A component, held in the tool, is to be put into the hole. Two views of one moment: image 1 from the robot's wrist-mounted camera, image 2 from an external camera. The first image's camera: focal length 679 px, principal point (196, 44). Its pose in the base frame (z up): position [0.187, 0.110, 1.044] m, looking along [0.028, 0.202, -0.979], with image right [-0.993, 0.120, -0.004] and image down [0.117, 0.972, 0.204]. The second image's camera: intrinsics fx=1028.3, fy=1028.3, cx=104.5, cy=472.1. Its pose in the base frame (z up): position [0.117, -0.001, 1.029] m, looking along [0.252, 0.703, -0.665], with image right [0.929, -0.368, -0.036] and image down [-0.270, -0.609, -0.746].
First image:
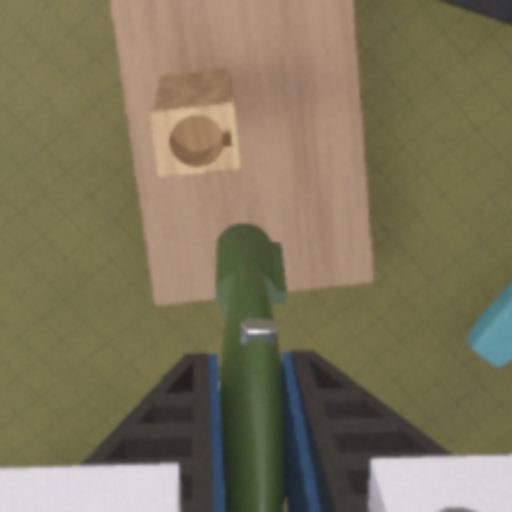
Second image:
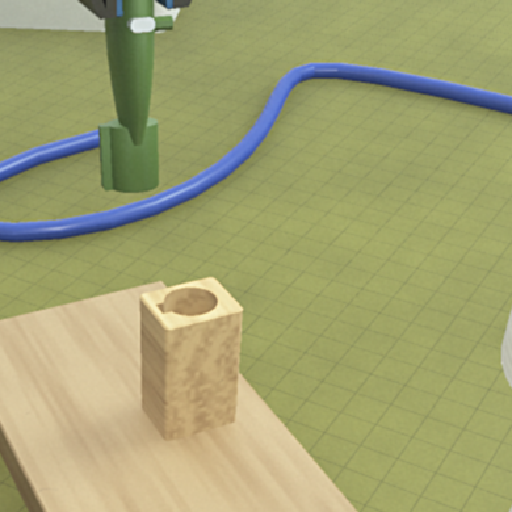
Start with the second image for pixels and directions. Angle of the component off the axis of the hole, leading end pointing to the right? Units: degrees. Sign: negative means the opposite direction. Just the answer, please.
1
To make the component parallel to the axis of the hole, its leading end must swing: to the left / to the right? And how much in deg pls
Left, 1 deg
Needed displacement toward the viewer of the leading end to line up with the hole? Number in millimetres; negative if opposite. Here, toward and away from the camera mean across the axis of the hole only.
8.0
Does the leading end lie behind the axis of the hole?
Yes
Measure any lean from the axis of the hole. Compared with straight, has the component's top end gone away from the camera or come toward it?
Away
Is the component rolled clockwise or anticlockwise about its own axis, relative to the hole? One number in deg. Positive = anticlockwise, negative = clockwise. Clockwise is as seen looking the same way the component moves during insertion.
-11
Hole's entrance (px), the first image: (196, 141)
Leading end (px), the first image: (243, 244)
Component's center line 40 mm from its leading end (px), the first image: (253, 475)
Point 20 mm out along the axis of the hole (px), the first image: (196, 182)
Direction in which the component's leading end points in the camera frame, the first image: [0.04, -0.38, 0.92]
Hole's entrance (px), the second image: (190, 301)
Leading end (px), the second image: (134, 186)
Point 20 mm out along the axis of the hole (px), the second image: (192, 207)
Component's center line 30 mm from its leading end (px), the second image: (128, 14)
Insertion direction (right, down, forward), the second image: [0.04, 0.75, 0.67]
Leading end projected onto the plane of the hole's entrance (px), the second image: (136, 280)
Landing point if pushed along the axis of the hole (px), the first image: (237, 193)
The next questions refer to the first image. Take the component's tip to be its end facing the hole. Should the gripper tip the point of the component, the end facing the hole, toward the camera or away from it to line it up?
Away from it
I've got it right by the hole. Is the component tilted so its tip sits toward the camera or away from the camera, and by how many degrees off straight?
Tip toward the camera, 10°
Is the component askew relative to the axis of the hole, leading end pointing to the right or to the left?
Right
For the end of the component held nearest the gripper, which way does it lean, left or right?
left
